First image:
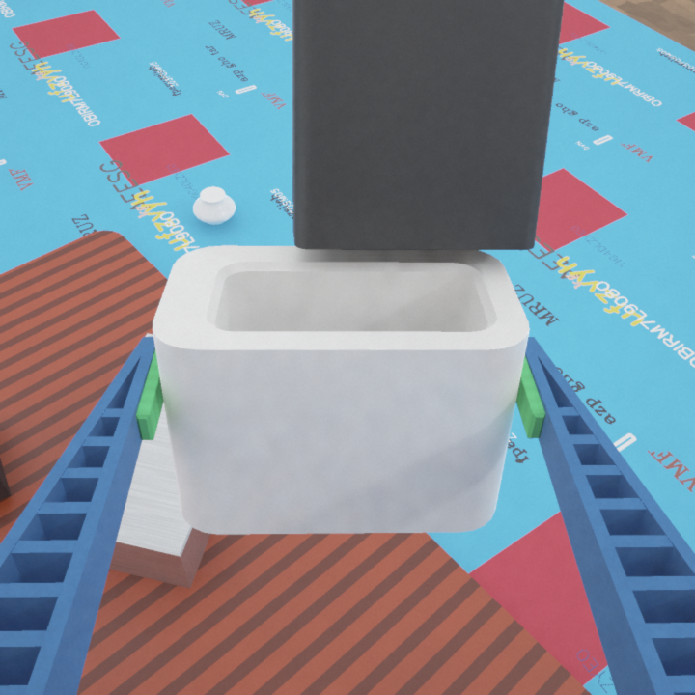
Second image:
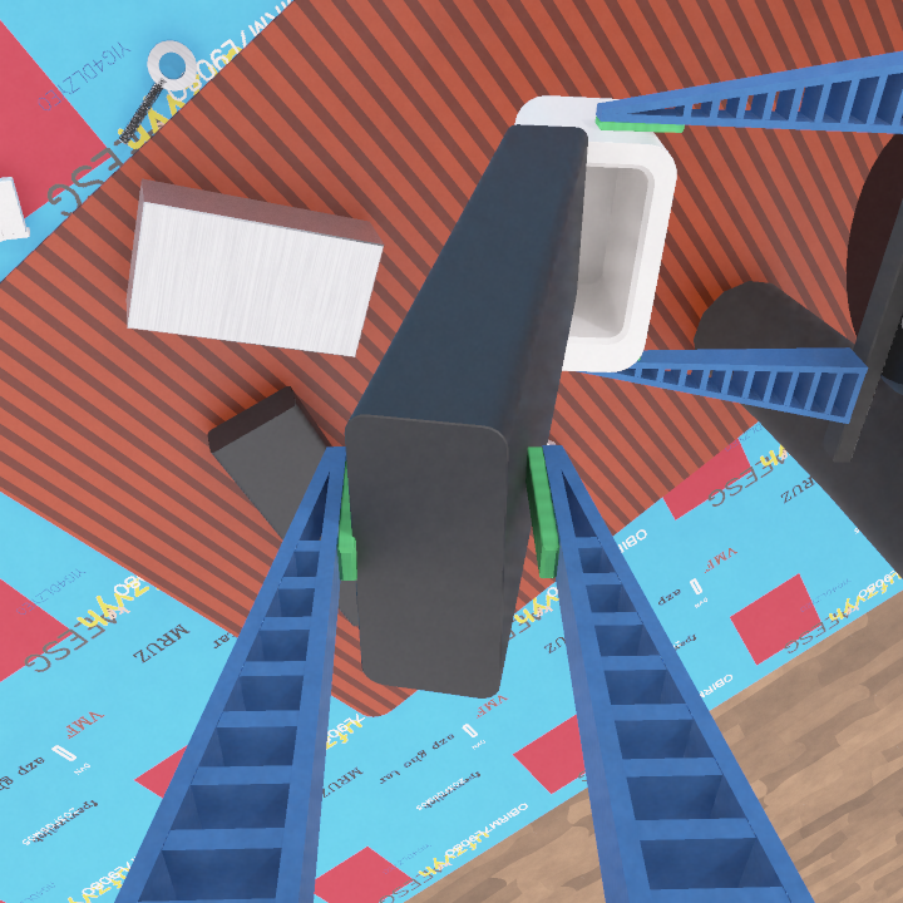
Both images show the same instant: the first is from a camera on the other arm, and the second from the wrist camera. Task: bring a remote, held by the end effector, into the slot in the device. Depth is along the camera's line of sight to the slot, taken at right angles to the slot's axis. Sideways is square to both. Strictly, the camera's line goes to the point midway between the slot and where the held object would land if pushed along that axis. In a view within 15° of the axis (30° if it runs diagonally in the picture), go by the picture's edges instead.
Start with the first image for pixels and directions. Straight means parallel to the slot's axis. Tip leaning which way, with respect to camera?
Toward the camera.
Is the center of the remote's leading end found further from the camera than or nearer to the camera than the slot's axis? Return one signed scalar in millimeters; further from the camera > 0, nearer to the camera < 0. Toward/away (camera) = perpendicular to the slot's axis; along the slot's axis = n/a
+15.9
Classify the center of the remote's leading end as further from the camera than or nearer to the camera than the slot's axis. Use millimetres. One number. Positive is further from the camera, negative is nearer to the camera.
+15.9
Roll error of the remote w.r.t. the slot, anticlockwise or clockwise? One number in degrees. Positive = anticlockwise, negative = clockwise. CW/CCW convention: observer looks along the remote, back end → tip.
+3.3
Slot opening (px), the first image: (351, 294)
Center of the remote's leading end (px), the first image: (409, 237)
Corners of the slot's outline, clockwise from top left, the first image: (226, 264), (471, 265), (493, 327), (211, 327)
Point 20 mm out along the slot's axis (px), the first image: (353, 184)
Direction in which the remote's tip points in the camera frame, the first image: [-0.03, 0.93, 0.37]
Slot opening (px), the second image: (594, 258)
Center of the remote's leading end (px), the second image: (542, 218)
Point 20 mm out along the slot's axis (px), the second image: (608, 292)
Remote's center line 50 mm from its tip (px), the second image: (515, 301)
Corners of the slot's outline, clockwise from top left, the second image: (563, 167), (651, 170), (622, 340), (543, 338)
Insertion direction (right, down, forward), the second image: [-0.03, -0.56, 0.83]
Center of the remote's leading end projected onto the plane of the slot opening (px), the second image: (540, 212)
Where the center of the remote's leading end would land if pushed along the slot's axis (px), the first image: (408, 255)
